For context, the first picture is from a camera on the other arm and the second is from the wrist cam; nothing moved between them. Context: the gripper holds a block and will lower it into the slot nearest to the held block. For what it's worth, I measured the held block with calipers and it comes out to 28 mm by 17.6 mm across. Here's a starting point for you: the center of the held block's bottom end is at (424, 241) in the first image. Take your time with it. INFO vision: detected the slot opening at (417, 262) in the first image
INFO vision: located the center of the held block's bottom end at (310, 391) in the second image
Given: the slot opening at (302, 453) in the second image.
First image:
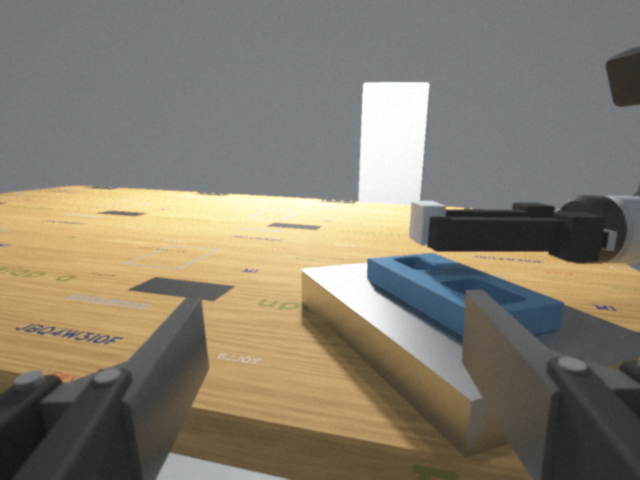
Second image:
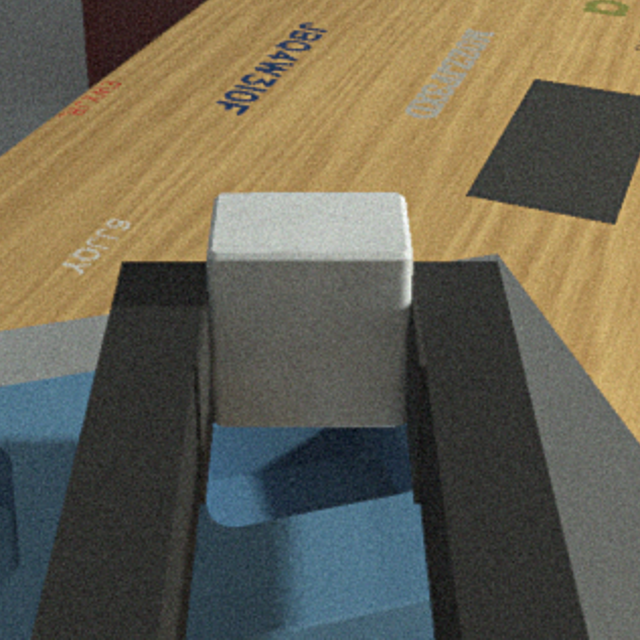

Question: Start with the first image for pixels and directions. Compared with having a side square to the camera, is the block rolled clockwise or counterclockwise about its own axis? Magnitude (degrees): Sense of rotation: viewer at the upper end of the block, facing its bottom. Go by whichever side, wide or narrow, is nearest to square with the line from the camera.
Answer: 21.9° counterclockwise
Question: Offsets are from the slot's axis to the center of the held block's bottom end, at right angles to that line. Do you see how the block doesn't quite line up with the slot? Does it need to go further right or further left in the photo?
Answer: It needs to go further left.
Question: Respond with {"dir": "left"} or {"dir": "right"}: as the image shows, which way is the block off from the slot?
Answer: {"dir": "right"}
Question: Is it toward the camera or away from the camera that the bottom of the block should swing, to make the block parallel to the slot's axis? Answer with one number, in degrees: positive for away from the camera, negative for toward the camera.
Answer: -0.1
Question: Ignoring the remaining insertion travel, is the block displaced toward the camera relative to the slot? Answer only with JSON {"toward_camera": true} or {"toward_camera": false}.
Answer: {"toward_camera": false}
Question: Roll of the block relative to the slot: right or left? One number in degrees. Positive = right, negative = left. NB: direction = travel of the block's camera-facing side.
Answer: -15.3
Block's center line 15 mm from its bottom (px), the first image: (426, 222)
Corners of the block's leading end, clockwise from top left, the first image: (409, 238), (428, 237), (442, 245), (421, 245)
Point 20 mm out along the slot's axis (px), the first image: (419, 237)
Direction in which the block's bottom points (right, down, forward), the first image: [-0.03, 0.98, 0.22]
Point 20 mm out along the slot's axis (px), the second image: (301, 349)
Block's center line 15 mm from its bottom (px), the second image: (309, 307)
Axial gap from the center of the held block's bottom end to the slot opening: 16.4 mm
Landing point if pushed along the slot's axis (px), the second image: (310, 476)
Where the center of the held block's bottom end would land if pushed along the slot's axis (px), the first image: (423, 262)
